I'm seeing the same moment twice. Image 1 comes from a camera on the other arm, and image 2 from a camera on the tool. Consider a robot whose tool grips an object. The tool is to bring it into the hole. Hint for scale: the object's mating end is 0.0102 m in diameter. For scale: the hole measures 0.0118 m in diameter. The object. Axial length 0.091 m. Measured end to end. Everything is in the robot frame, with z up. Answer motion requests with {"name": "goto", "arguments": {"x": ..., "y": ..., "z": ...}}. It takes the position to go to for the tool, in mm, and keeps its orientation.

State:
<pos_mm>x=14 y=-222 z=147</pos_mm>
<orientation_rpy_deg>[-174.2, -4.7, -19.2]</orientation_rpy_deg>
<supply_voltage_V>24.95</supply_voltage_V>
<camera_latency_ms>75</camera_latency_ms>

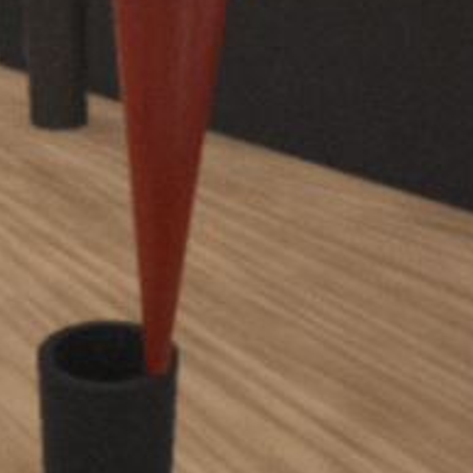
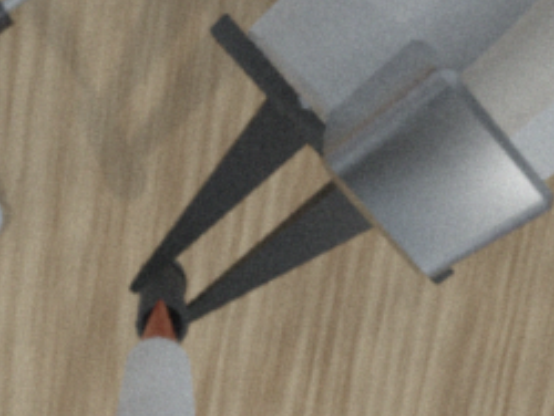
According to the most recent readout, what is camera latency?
75 ms
